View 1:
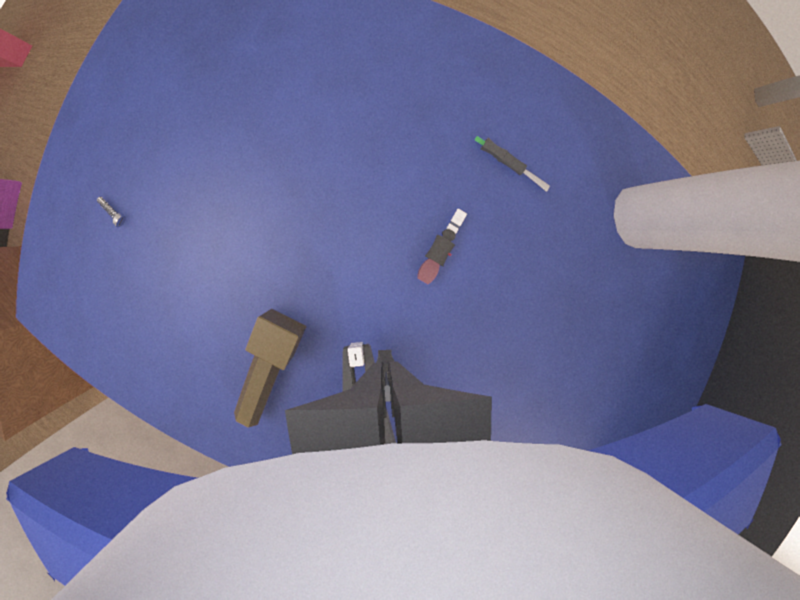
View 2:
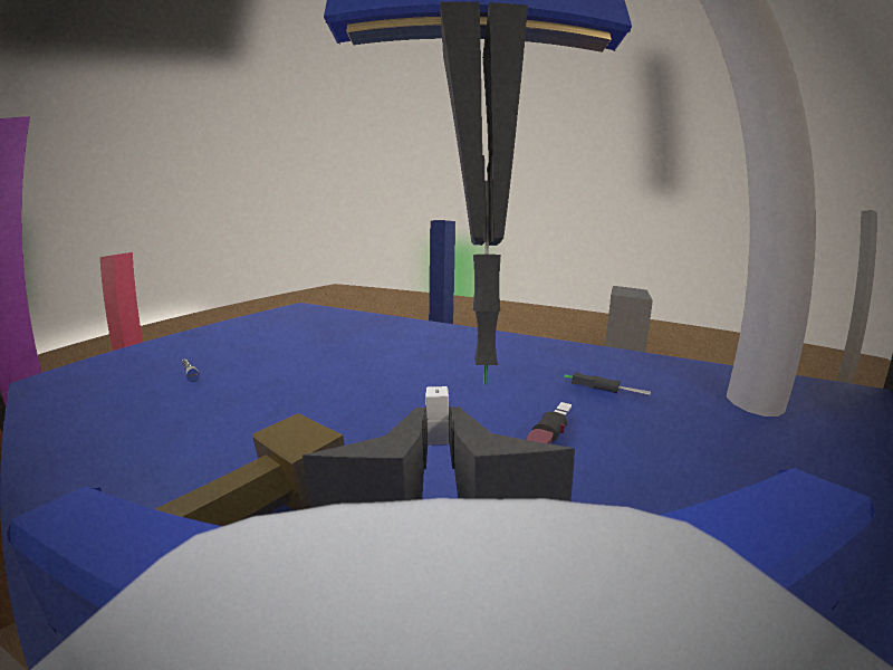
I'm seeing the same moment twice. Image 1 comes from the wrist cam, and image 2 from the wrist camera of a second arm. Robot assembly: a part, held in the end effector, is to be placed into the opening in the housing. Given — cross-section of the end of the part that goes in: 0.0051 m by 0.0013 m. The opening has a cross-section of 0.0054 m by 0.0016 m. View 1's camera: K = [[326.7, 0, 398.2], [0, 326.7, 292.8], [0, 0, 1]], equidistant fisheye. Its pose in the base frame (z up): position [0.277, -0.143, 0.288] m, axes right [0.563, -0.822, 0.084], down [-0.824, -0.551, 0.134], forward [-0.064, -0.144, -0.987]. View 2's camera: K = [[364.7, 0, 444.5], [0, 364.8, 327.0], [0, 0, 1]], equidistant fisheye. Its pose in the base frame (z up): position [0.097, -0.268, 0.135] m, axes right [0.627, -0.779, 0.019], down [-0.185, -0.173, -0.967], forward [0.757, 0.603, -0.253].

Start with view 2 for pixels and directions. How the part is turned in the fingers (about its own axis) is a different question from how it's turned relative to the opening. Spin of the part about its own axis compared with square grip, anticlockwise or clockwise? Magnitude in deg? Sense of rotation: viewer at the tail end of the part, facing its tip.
Unclear from this view: probably between 8 degrees clockwise and 26 degrees anticlockwise. A closer look or another angle would help.
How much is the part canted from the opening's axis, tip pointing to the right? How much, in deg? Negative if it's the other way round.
-1
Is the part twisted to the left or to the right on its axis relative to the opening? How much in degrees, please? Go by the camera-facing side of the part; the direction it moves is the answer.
Unclear from this view: probably between 17 degrees left and 17 degrees right. A closer look or another angle would help.
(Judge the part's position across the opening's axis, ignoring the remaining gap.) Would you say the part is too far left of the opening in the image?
No
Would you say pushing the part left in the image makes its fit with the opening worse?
No
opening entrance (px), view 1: [355, 357]
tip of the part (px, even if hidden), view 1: [385, 355]
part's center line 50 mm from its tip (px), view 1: [386, 373]
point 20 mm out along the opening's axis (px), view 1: [352, 363]
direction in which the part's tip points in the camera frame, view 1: [-0.05, -0.01, 1.00]
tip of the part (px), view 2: [485, 383]
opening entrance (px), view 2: [437, 390]
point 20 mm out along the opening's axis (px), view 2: [436, 345]
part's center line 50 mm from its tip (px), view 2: [486, 266]
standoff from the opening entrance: 3.1 mm
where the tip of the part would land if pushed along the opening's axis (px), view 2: [485, 389]
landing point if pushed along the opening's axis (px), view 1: [385, 354]
